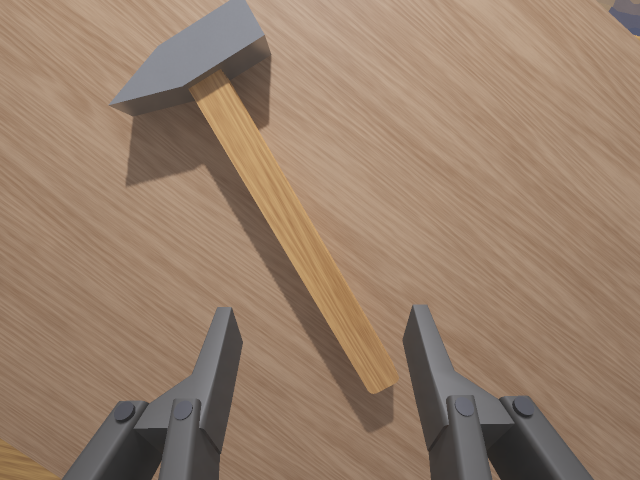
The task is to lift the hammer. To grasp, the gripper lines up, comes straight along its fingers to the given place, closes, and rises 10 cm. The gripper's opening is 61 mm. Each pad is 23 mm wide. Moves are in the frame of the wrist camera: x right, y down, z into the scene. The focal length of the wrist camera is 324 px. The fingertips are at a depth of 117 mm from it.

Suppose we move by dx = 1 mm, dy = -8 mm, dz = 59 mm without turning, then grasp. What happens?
It swings in the fingers, since they grip too far from its center of mass.

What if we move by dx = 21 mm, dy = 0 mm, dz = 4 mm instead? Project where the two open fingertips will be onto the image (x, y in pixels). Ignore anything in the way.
[297, 323] and [461, 321]

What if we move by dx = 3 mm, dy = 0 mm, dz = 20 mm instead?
[257, 312] and [401, 310]
